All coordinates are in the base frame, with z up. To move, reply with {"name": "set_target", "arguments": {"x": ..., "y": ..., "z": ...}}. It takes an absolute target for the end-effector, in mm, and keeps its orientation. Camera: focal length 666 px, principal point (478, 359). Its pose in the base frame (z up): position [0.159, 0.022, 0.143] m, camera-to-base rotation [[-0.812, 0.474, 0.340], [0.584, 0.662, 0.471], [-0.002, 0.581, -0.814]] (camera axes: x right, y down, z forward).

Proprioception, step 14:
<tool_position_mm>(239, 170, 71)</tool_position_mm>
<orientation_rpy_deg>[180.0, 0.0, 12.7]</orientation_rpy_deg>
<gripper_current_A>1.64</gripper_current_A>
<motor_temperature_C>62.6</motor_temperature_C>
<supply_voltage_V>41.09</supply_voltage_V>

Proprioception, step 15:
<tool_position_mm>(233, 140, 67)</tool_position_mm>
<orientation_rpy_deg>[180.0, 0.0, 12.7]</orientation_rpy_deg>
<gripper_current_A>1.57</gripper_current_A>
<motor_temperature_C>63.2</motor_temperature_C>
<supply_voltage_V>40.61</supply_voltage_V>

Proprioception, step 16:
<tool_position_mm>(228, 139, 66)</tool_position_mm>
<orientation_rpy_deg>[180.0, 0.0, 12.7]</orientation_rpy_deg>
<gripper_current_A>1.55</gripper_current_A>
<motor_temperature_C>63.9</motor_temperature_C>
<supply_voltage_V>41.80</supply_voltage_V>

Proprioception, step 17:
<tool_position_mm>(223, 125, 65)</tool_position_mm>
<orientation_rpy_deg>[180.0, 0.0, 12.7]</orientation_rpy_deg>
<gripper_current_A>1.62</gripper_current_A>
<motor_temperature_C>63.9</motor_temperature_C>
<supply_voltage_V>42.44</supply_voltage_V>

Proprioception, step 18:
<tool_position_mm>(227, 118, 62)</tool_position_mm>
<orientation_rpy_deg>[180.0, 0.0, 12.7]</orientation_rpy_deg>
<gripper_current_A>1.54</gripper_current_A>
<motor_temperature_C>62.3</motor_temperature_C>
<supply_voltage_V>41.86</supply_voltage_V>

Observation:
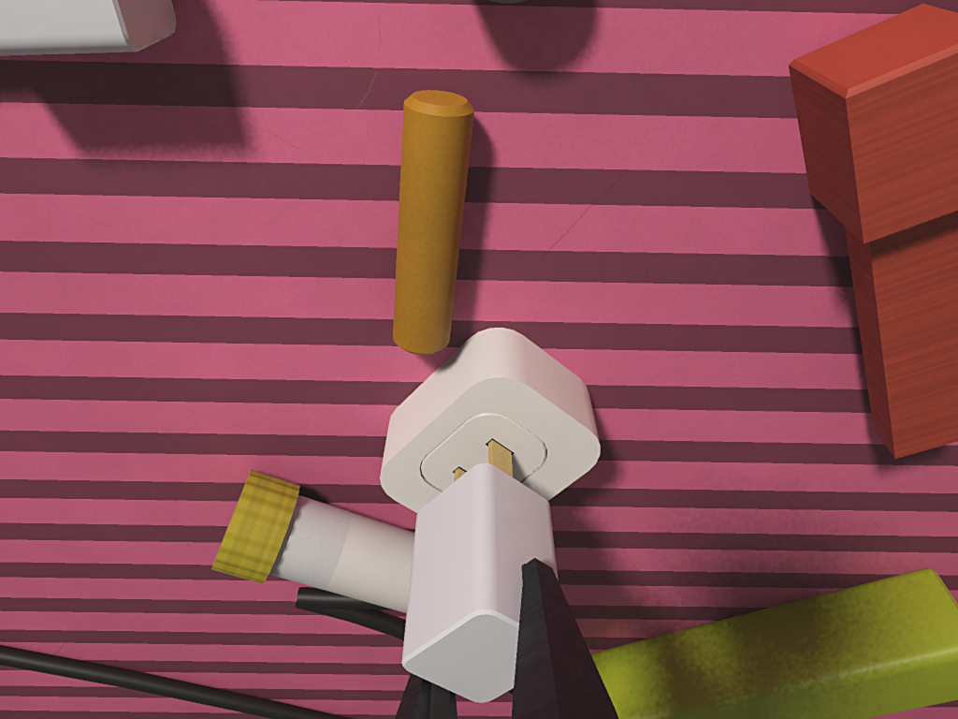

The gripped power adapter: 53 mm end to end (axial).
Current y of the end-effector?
118 mm
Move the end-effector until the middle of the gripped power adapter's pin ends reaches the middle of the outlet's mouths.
{"name": "set_target", "arguments": {"x": 228, "y": 120, "z": 61}}
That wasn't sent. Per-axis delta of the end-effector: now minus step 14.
(-12, -52, -9)
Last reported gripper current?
1.54 A
